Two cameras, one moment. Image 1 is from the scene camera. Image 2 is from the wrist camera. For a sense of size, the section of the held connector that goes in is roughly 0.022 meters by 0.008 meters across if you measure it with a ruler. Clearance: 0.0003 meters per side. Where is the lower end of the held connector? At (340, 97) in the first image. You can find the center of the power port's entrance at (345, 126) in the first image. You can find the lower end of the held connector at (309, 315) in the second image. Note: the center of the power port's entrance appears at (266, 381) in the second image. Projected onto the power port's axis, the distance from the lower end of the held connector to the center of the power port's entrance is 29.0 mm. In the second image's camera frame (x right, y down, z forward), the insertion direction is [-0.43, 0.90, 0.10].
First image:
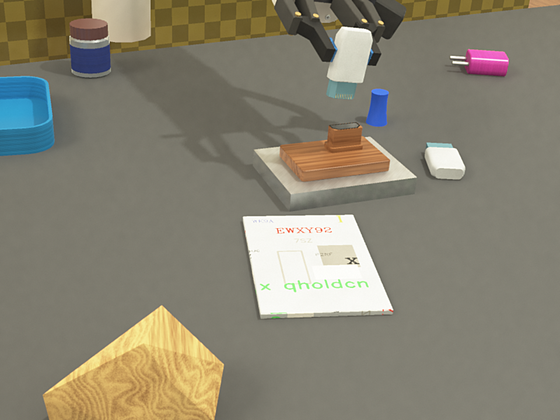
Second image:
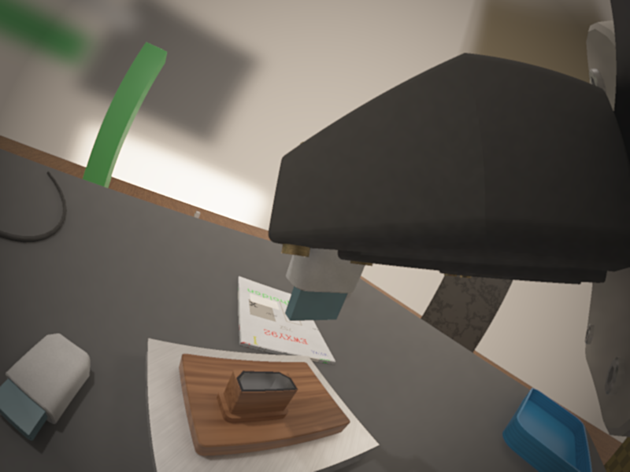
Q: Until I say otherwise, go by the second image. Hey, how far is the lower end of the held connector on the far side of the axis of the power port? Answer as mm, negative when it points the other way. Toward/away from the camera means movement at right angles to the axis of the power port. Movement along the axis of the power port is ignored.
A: 14.1

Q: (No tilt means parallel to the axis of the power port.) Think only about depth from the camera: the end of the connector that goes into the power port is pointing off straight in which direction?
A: Away from the camera

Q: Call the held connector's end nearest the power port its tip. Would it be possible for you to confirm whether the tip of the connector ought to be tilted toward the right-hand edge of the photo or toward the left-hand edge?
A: It ought to be tilted toward the left-hand edge.

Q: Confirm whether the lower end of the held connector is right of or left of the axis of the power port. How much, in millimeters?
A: right, 2.5 mm
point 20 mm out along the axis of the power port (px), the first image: (347, 102)
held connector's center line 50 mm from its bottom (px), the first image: (355, 33)
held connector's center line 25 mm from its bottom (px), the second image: (331, 258)
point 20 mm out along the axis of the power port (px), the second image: (286, 345)
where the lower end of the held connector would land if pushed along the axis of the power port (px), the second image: (281, 366)
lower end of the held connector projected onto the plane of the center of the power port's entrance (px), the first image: (337, 131)
